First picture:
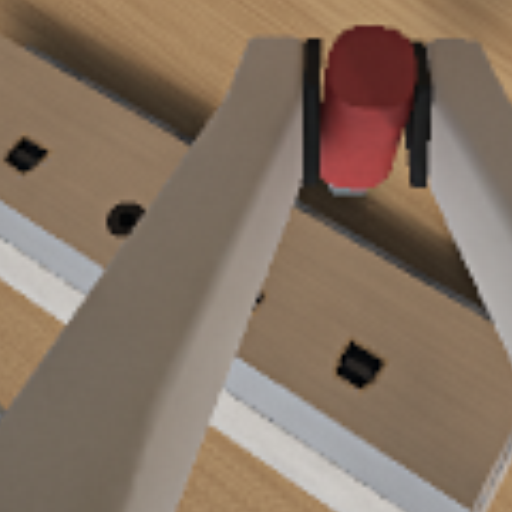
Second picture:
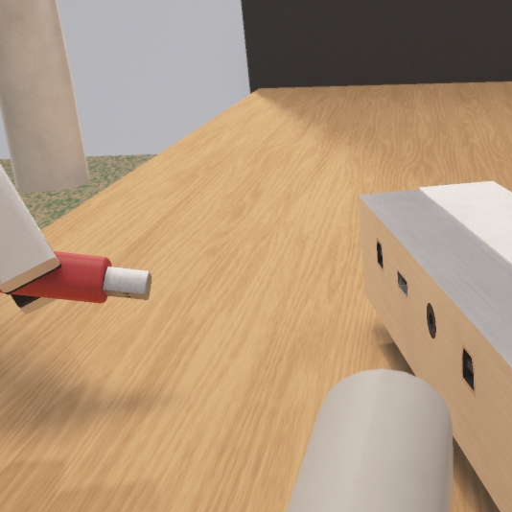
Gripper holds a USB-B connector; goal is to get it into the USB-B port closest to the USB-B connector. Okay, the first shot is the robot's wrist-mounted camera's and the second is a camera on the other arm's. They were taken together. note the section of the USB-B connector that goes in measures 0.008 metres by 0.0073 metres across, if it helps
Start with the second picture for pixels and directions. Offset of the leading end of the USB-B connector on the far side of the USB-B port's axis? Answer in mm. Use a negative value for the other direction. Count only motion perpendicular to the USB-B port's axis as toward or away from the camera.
-4.9

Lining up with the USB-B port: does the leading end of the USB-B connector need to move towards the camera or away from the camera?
away

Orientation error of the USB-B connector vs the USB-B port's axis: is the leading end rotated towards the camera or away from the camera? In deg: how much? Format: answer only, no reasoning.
towards, 6°

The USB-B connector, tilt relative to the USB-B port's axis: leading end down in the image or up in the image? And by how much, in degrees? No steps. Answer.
down, 13°

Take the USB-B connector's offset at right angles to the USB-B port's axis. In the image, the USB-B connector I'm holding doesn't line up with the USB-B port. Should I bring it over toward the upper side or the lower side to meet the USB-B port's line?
upper

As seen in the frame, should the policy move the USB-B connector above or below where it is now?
Above

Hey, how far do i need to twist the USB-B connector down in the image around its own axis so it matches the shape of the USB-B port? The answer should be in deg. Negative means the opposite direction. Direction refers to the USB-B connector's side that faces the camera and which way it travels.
+32

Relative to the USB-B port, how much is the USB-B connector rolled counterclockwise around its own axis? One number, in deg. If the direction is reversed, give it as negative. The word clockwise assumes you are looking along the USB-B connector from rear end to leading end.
+32
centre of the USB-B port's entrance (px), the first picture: [358, 366]
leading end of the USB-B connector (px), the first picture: [348, 173]
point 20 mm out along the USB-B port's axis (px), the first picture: [361, 324]
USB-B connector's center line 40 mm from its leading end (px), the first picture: [368, 84]
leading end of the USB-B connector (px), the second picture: [148, 285]
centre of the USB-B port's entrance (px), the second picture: [379, 254]
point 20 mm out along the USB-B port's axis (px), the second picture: [318, 261]
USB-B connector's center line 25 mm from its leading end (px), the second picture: [59, 275]
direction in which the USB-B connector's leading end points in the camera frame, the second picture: [0.97, 0.12, 0.19]
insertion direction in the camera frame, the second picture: [0.95, -0.12, 0.30]
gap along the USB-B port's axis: 71.4 mm
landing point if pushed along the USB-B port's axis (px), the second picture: [383, 259]
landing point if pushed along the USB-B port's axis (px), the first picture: [338, 353]
